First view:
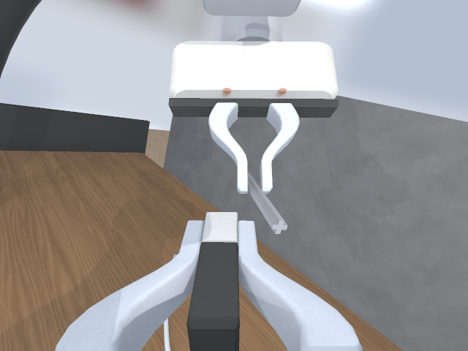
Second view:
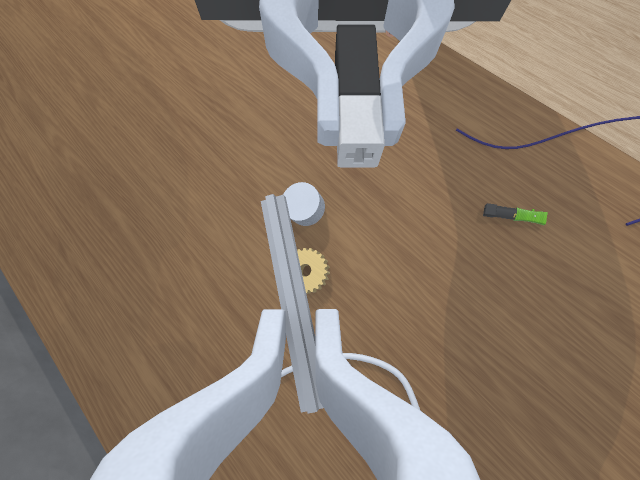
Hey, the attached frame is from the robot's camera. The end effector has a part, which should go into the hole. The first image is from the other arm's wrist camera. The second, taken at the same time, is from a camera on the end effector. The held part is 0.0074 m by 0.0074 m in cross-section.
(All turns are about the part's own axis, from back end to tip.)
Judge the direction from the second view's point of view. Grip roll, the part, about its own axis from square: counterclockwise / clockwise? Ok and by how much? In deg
Counterclockwise, 12°

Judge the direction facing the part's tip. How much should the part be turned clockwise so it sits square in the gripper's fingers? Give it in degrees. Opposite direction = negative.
-12

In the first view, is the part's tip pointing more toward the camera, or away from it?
Toward
